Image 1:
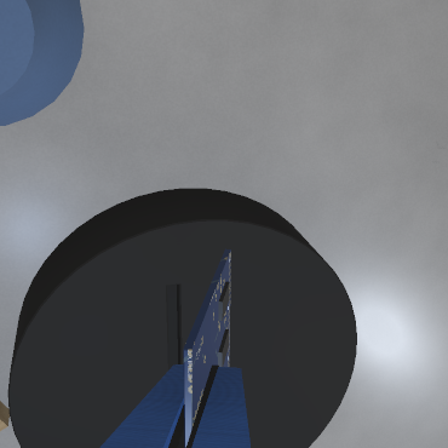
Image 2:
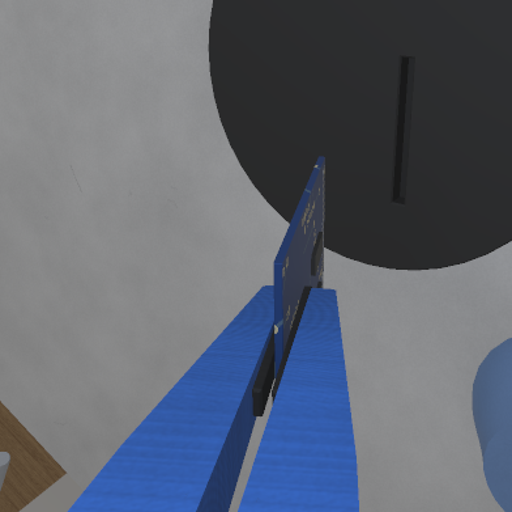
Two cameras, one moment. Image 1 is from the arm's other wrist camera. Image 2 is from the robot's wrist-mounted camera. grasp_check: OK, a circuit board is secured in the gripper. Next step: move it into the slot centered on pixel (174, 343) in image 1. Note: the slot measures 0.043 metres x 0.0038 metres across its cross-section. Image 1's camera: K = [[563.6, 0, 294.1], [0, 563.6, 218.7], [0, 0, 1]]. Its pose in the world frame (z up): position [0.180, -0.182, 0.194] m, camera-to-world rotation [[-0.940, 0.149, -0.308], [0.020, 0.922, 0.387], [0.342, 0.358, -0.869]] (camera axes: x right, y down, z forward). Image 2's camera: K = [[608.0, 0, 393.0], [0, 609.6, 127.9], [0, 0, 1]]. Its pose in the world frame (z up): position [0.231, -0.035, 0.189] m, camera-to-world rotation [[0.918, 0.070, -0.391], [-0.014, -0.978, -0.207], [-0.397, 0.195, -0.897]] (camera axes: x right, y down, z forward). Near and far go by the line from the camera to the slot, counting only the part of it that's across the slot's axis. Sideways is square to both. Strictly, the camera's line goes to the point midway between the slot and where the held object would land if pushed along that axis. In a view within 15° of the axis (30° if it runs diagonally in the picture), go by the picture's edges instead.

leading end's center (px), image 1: [227, 315]
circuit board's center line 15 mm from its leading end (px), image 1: [219, 341]
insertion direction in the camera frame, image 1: [-0.34, -0.36, 0.87]
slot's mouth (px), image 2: [402, 133]
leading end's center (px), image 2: [321, 228]
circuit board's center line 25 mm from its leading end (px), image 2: [305, 278]
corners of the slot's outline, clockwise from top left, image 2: [401, 57], [413, 58], [403, 205], [391, 202]
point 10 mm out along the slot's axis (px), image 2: [388, 140]
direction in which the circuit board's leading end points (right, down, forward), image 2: [0.03, -0.30, 0.95]
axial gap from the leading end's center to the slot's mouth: 24.2 mm
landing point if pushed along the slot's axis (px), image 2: [361, 200]
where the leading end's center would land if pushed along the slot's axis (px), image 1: [209, 277]
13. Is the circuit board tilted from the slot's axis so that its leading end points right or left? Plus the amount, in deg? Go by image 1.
20° right
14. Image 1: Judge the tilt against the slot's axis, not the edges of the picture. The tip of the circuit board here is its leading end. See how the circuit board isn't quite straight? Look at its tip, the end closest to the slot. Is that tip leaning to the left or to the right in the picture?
Right
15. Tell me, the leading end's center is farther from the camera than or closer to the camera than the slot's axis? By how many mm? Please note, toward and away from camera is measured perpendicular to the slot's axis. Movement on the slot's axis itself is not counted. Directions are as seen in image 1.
18.7 mm closer
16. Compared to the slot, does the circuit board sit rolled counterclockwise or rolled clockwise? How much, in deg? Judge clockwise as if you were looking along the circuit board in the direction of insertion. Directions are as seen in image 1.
0°
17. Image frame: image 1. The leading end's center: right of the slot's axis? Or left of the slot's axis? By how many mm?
17.8 mm right
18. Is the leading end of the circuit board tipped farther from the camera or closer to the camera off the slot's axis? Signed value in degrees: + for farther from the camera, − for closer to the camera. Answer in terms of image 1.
10
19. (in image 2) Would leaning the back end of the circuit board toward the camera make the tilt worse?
Yes
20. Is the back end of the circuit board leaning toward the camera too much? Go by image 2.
Yes
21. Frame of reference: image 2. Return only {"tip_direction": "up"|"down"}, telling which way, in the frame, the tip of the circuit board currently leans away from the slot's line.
{"tip_direction": "up"}
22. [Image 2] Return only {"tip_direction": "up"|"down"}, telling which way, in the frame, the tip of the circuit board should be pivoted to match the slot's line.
{"tip_direction": "down"}
